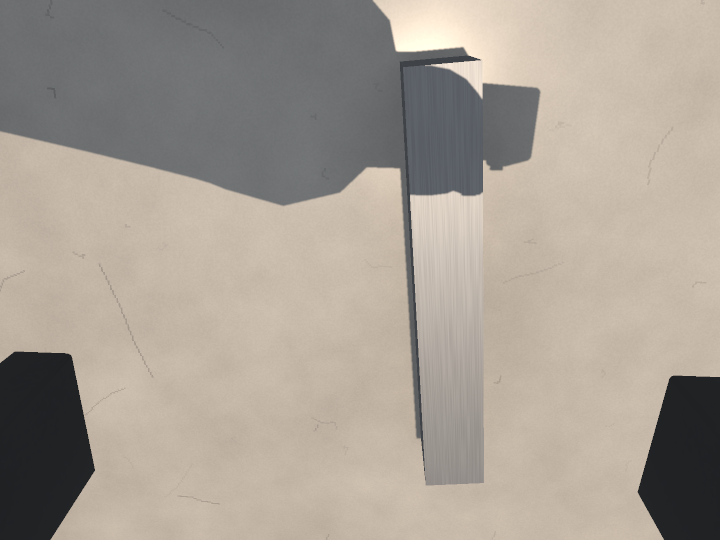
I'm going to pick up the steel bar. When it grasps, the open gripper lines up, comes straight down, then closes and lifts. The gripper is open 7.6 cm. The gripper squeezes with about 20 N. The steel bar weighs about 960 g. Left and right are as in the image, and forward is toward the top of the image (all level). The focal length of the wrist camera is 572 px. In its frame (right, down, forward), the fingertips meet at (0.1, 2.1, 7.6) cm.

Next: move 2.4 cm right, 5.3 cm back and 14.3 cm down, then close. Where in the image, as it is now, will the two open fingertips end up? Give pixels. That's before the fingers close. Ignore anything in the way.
(336, 301) and (527, 308)

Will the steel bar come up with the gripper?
Yes.
